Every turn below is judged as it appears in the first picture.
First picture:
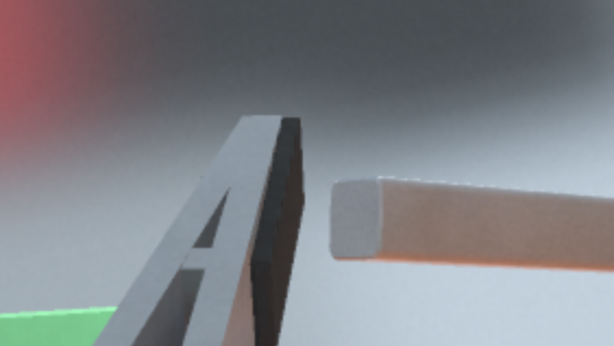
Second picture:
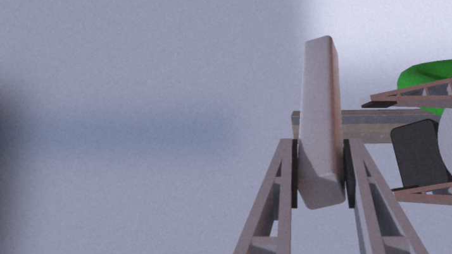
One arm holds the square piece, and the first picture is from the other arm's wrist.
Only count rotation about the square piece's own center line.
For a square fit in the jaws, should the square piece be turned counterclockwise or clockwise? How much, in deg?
Counterclockwise, 19°
